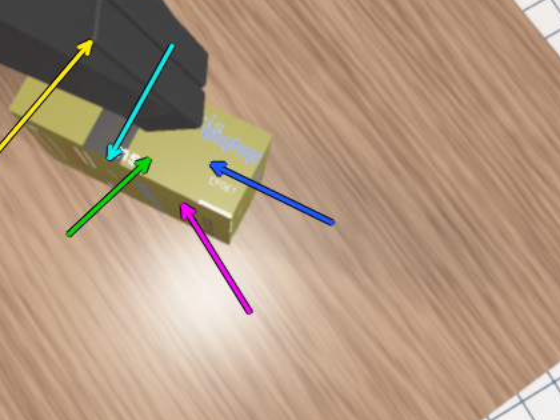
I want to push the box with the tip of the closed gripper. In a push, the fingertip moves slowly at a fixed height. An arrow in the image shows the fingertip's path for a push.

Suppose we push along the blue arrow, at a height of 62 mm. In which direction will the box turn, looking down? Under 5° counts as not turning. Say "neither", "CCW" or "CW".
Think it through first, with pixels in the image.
The push goes from (331, 222) to (212, 164).
In the image, it goes mostly left.
The center of mass is at (150, 148). Projected to the push's height, it's at (143, 131).
The push's line passes through the center of mass.
Pushing left, through the center of mass, slides it with almost no turn.
Answer: neither
